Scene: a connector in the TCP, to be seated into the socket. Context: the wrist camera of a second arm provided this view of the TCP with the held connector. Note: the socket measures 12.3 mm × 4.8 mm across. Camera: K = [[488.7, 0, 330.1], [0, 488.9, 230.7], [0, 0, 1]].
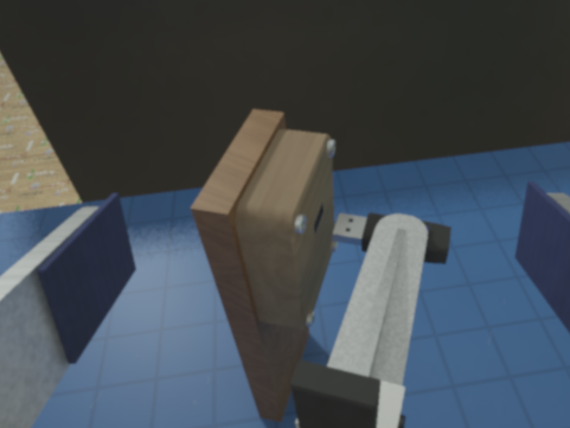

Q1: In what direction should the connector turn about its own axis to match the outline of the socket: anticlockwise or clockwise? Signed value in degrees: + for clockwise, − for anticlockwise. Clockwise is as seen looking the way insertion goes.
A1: 0
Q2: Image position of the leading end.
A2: (335, 226)
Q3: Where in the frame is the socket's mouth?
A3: (318, 218)
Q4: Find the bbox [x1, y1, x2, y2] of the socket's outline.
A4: [314, 203, 322, 233]
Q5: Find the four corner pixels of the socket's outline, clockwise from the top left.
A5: (322, 203), (322, 212), (315, 233), (314, 225)
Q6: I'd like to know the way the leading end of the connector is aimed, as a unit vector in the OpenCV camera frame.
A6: [-0.97, -0.16, 0.18]
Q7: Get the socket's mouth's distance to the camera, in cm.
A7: 19.5 cm
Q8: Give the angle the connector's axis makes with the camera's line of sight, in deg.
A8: 80°
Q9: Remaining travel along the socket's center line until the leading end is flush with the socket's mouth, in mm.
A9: 6.8 mm
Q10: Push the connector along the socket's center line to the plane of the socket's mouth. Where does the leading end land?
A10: (319, 224)
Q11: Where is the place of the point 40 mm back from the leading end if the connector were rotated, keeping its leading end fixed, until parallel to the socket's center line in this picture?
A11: (436, 242)
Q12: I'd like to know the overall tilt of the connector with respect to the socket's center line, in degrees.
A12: 1°
